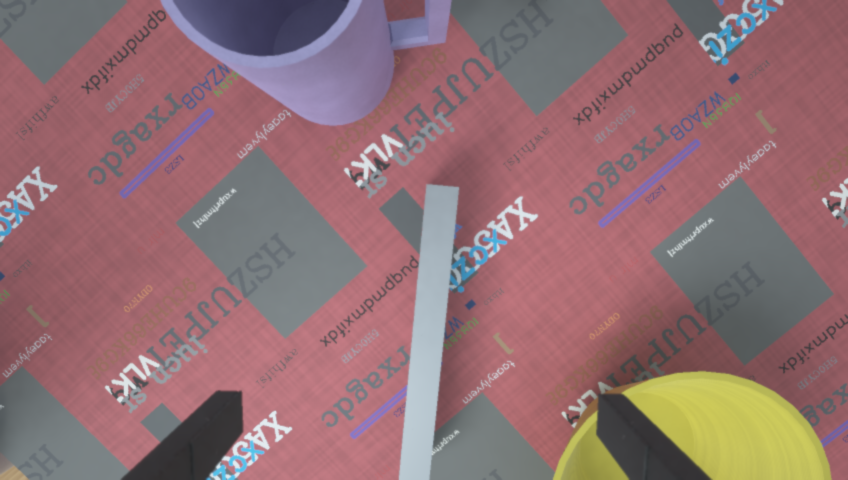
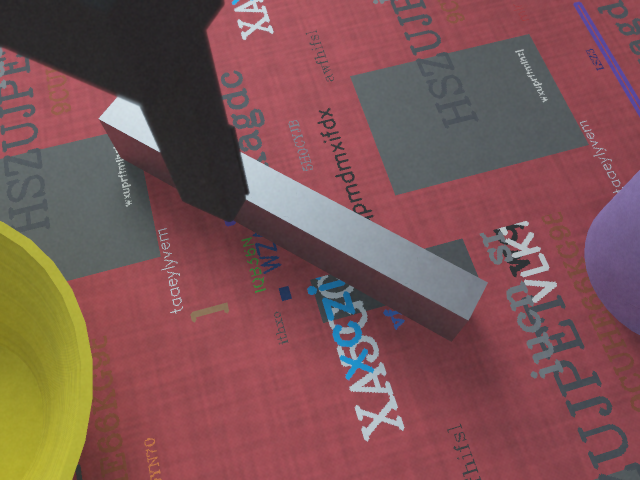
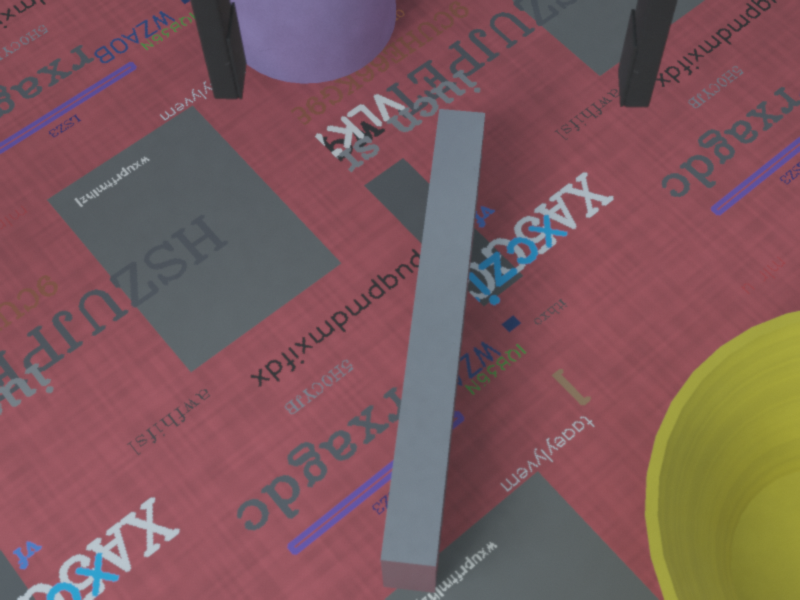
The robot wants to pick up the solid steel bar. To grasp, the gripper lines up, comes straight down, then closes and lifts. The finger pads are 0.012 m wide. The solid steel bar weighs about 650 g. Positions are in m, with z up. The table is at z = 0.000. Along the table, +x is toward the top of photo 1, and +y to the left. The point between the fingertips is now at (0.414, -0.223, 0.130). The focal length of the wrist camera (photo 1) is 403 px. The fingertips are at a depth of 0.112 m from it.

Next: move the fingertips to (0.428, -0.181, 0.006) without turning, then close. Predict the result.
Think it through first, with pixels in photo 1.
Open fingertips: (263, 277) and (432, 278)
Their height above the table: 0.006 m
Way in: a finger hits the solid steel bar at (434, 277).
Answer: A finger hits the solid steel bar on the way in.
